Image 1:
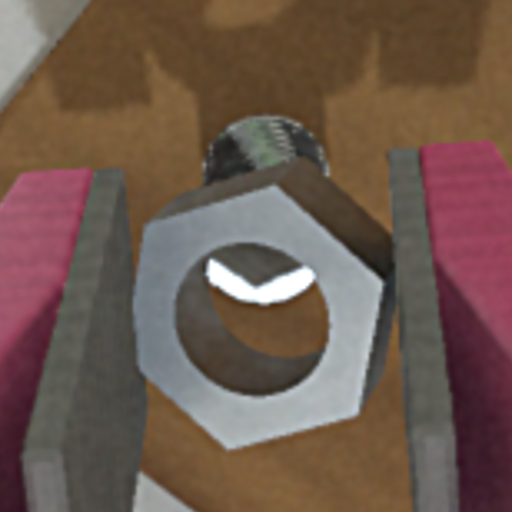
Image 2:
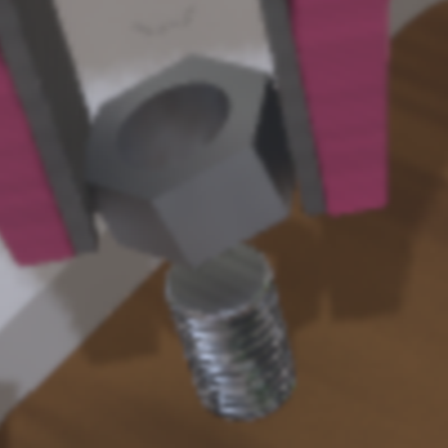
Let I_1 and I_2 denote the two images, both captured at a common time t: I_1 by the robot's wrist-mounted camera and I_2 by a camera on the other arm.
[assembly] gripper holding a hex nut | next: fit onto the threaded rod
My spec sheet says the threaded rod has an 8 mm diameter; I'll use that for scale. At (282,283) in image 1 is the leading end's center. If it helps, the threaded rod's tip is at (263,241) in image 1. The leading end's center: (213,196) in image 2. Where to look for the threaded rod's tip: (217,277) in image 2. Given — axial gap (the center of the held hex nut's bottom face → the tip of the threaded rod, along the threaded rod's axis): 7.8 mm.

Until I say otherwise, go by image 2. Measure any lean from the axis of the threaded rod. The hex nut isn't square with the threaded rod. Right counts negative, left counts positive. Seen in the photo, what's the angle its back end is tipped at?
12°
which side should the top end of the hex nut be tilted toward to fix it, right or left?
right
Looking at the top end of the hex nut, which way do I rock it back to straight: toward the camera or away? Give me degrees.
Toward the camera, 6°
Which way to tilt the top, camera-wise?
Toward the camera.
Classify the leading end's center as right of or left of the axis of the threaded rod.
Right
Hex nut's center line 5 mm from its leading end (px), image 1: (259,310)
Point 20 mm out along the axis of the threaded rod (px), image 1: (256,375)
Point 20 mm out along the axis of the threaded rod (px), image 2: (160,68)
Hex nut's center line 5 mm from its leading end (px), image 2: (183,144)
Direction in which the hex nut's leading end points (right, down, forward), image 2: [0.30, 0.61, 0.74]
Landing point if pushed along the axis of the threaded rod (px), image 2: (233,271)
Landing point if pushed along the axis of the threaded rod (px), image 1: (283,235)
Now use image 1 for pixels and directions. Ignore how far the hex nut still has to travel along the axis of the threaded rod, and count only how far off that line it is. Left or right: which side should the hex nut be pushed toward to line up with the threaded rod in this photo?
left
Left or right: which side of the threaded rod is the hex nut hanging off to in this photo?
right
